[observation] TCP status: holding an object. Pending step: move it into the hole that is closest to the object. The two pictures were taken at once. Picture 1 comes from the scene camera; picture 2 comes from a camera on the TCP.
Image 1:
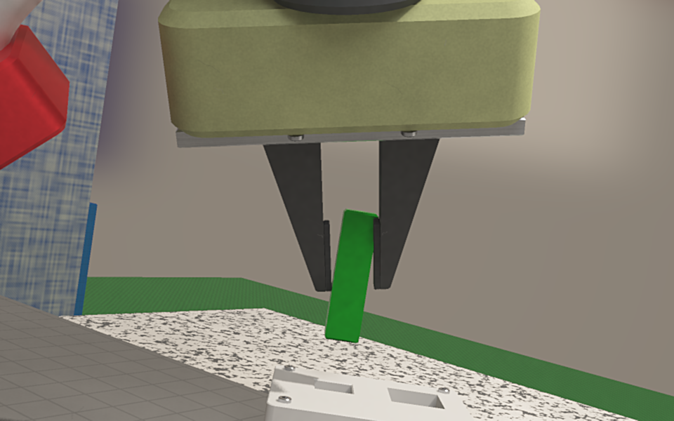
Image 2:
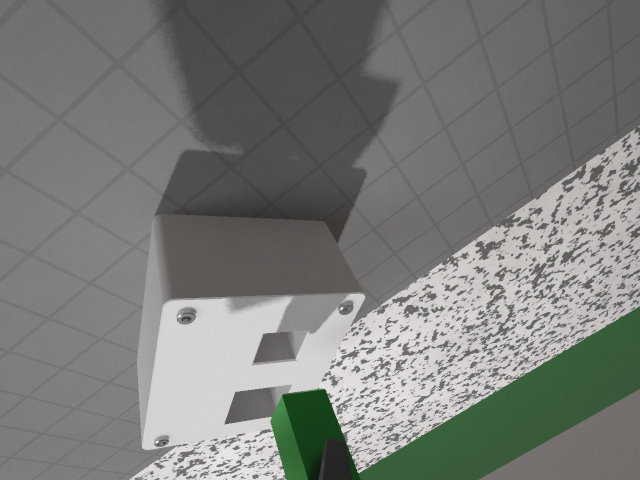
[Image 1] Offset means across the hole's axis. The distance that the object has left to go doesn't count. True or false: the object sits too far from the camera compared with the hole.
False
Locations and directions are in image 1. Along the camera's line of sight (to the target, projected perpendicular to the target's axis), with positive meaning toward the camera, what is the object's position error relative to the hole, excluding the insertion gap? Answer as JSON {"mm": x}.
{"mm": 1}
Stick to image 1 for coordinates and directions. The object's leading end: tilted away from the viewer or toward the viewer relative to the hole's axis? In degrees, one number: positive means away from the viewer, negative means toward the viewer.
0
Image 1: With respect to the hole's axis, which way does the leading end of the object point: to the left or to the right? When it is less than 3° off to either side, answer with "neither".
neither
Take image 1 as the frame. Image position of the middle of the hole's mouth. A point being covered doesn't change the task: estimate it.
(333, 386)
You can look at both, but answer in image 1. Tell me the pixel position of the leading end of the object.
(340, 338)
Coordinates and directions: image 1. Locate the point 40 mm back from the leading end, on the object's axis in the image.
(358, 226)
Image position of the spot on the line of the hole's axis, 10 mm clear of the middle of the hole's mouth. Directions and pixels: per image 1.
(337, 358)
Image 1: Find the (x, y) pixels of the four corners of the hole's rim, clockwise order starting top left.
(314, 378), (351, 384), (352, 393), (314, 388)
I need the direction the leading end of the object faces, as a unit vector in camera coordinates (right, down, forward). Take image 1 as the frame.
[-0.16, 0.99, 0.03]
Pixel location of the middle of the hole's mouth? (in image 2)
(281, 347)
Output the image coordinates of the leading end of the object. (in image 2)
(296, 402)
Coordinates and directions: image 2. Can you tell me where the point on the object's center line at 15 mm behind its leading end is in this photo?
(315, 459)
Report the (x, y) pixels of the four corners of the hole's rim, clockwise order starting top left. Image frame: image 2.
(264, 334), (309, 331), (296, 359), (253, 364)
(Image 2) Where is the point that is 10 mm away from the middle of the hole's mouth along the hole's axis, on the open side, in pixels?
(291, 377)
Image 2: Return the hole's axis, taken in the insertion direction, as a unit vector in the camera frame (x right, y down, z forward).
[-0.32, -0.65, 0.69]
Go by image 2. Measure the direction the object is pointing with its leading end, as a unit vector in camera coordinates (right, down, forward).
[-0.33, -0.65, 0.68]
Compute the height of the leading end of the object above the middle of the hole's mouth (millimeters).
17 mm
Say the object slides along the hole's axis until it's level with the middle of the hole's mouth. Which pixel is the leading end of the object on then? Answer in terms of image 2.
(278, 348)
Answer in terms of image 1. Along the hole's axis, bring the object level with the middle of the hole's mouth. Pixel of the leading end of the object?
(333, 386)
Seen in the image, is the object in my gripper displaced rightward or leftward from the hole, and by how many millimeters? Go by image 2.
Leftward, 1 mm
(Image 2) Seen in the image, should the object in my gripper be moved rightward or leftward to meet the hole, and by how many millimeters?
Rightward, 1 mm
